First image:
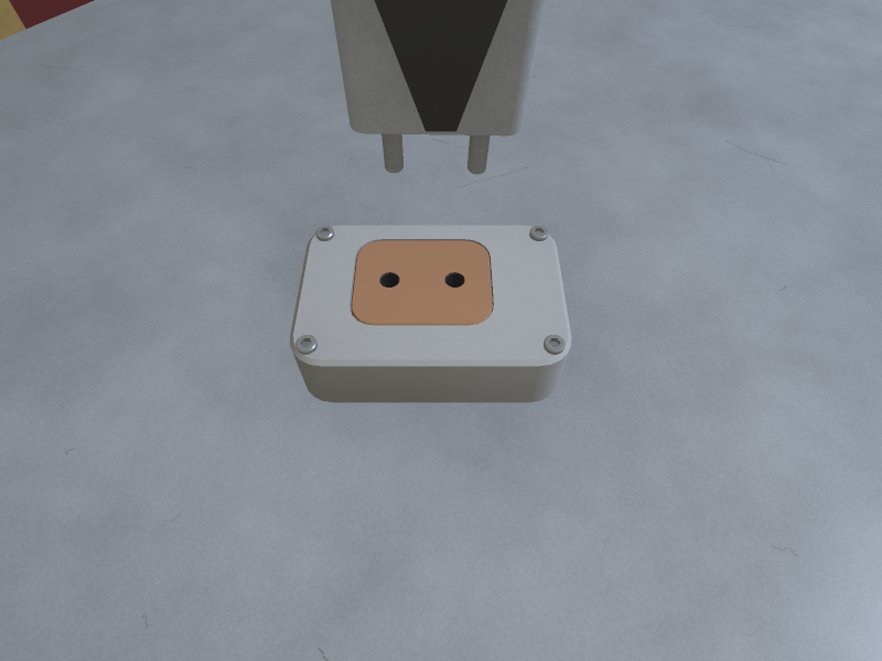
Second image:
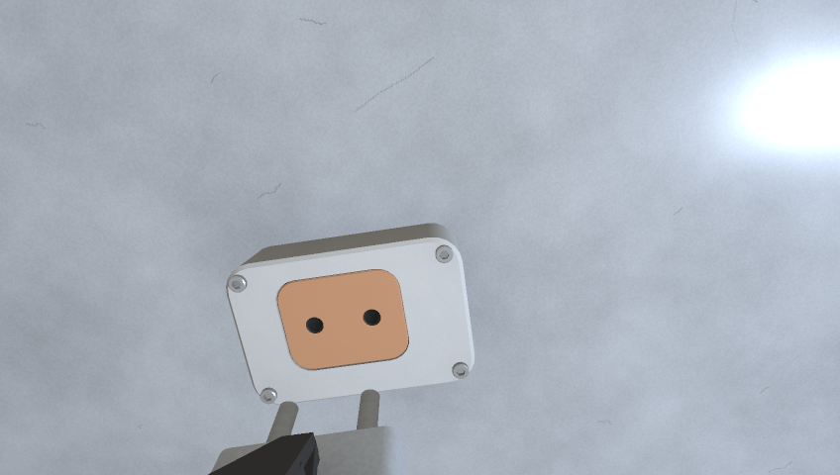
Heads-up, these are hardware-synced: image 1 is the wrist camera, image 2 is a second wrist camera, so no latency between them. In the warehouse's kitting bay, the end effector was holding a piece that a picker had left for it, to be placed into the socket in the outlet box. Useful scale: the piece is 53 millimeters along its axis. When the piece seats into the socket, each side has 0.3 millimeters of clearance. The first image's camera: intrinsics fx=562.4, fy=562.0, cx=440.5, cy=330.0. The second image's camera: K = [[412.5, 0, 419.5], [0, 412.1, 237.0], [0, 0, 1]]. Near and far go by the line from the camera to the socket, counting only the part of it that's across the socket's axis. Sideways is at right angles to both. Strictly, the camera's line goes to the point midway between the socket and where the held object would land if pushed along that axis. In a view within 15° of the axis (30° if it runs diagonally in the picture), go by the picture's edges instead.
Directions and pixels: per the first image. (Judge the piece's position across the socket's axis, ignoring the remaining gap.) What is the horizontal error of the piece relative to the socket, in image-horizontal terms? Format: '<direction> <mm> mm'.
right 4 mm
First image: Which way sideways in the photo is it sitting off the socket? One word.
right
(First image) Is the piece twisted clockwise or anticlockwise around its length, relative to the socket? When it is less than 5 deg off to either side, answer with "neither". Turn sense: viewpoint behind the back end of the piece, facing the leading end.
neither
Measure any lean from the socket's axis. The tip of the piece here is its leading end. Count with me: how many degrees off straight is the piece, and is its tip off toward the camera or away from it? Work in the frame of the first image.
7 degrees, away from the camera.
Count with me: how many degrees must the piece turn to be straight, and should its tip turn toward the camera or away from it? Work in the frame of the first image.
7 degrees, toward the camera.
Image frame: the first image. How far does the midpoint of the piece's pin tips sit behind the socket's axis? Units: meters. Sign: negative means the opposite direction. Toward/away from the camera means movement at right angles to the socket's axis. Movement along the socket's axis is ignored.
-0.001
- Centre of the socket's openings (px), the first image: (422, 279)
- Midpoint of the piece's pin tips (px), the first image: (435, 168)
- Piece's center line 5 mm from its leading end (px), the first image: (435, 152)
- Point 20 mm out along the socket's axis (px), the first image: (420, 230)
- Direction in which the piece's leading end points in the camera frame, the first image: [-0.02, 0.47, 0.88]
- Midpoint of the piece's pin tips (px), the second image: (329, 401)
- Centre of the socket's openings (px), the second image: (343, 321)
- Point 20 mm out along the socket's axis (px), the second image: (330, 353)
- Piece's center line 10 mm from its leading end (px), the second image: (322, 436)
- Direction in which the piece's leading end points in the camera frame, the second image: [-0.04, -0.37, 0.93]
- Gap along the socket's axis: 0.041 m
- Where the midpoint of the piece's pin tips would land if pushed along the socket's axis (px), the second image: (356, 321)
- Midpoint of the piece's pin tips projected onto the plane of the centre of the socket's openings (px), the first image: (436, 281)
